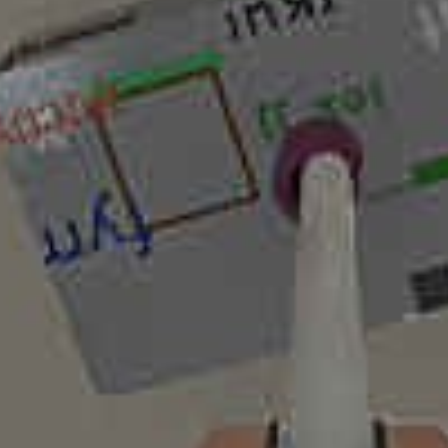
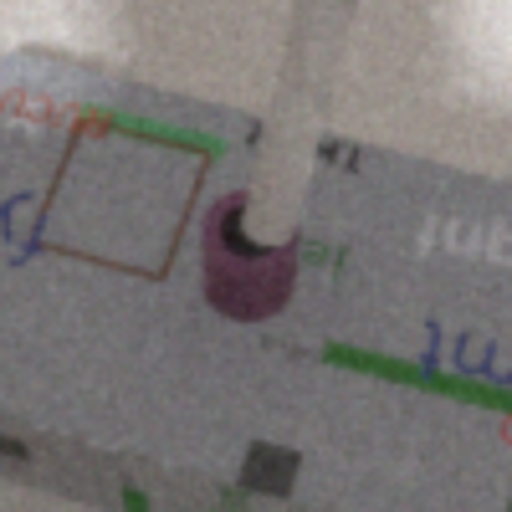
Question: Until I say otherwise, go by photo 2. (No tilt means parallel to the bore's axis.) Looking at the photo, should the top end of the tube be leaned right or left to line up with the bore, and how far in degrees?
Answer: Left, 6.9°
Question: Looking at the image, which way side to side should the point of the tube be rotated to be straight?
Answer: Right
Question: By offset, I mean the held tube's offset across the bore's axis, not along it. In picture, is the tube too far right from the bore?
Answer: Yes
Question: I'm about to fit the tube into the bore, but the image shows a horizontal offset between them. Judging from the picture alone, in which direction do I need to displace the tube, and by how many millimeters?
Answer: Left, 2.3 mm.
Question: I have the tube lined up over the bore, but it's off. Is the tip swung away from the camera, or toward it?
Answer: Toward the camera.
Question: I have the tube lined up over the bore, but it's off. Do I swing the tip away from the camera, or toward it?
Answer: Away from the camera.
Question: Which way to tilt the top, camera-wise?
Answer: Toward the camera.
